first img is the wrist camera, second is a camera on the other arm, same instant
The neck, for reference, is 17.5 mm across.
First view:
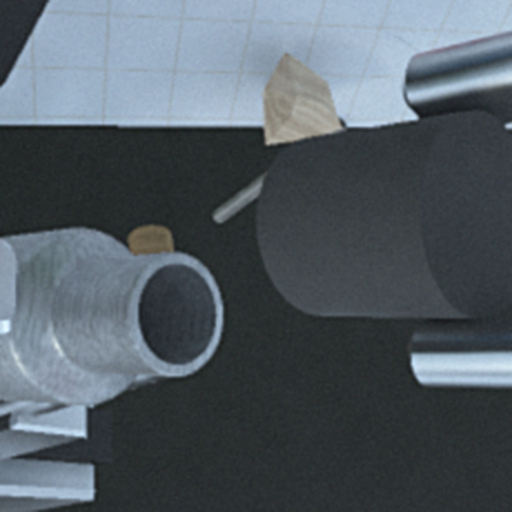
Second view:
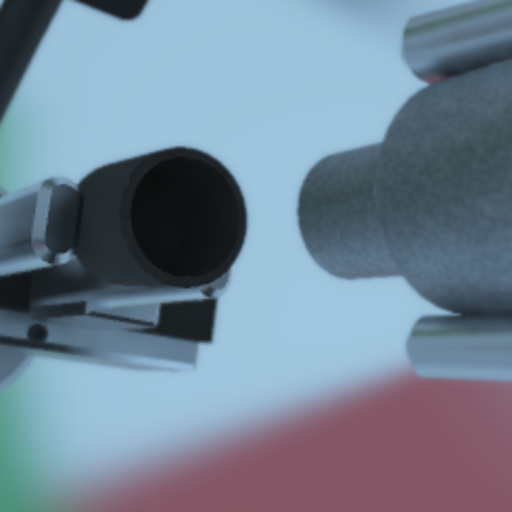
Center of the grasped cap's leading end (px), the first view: x=320, y=226
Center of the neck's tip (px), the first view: x=178, y=314
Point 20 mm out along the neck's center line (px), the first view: x=282, y=311
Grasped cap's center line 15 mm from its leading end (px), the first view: x=417, y=220
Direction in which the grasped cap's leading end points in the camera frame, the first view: [-0.74, -0.03, 0.67]
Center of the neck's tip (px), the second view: x=346, y=216
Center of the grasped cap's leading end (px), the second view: x=187, y=217
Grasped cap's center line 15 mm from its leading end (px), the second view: x=147, y=222
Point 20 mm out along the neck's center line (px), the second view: x=265, y=229
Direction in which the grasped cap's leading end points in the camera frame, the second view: [0.60, 0.05, -0.80]
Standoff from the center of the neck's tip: 26.5 mm
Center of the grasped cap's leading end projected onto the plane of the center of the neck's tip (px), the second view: x=287, y=197
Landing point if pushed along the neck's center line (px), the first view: x=178, y=241
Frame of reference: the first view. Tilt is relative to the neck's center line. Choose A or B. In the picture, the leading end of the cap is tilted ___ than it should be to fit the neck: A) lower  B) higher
B
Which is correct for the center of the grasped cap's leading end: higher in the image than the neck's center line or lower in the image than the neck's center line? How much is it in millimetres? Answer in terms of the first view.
10.2 mm higher
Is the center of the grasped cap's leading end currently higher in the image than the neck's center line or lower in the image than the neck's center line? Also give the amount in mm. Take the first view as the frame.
10.2 mm higher
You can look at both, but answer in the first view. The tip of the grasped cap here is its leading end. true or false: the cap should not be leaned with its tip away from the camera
true
